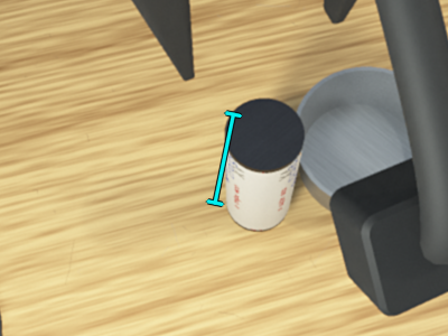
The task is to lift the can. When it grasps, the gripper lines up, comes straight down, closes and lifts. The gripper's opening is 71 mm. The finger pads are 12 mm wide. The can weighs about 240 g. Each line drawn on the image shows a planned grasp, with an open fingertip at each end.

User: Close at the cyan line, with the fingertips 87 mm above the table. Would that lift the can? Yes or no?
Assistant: No
